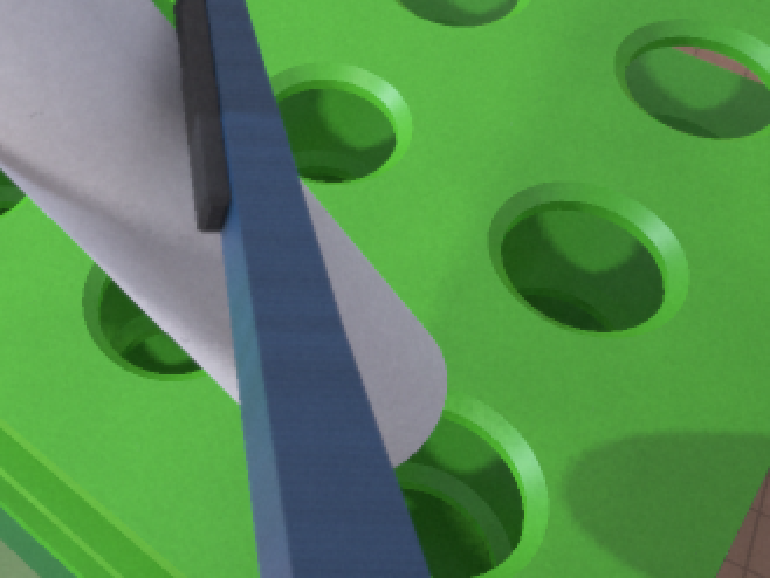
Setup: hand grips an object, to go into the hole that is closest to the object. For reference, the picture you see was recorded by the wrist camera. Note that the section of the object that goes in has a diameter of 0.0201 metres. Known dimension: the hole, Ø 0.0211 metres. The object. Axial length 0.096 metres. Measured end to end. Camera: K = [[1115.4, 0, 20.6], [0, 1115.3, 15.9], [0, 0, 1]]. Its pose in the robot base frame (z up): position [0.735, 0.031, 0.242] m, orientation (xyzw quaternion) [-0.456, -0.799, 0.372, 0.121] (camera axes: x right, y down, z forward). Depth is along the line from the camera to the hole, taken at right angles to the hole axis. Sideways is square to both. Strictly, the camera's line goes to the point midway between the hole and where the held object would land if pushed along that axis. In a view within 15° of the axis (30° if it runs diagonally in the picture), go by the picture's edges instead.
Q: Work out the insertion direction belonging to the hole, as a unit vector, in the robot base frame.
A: [0.00, 0.00, -1.00]

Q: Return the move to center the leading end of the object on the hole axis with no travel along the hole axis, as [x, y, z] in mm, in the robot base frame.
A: [-4.3, 8.7, 0.0]

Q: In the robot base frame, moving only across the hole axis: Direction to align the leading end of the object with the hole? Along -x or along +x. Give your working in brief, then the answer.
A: Move right ≈ 9.4 mm, along [-0.18, 0.98, 0.00]
Move farther from the camera ≈ 2.7 mm, along [-0.98, -0.18, 0.00]
x: 9.4 × -0.18 + 2.7 × -0.98 = -4.3 mm
=> -x

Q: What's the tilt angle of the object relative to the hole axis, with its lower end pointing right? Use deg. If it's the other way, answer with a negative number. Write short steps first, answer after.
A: Lower end at (363, 397)
50 mm back along its center line: (96, 107)
If it were straight, that would be at (405, 101)
The difference has a component of 310.0 px left
At about 11.79 px/mm, that's 310.0 / 11.79 = 26.3 mm
Its tail end leans asin(26.3 / 50) = 32° that way, so its lower end points right
=> 32

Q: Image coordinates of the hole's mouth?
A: (435, 481)

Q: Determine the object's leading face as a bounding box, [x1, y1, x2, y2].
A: [290, 326, 442, 476]

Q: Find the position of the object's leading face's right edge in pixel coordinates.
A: (441, 401)

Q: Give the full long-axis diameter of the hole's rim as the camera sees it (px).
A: 196

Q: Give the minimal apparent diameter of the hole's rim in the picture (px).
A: 160

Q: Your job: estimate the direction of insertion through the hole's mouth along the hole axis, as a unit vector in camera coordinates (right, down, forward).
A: [0.15, 0.70, 0.69]

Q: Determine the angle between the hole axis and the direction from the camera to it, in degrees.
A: 25

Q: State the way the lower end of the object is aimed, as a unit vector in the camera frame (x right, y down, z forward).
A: [0.61, 0.67, 0.41]

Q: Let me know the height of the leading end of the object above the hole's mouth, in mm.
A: 20.3

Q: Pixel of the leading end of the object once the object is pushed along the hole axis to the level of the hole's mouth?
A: (351, 475)

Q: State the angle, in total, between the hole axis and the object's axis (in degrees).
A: 32
